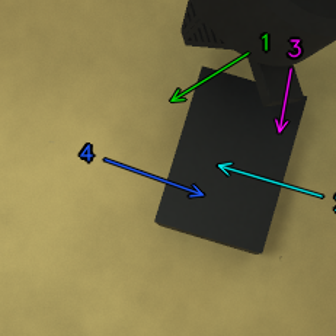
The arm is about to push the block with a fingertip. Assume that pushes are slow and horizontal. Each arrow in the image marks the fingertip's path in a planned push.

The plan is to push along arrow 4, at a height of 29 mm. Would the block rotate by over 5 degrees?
Yes
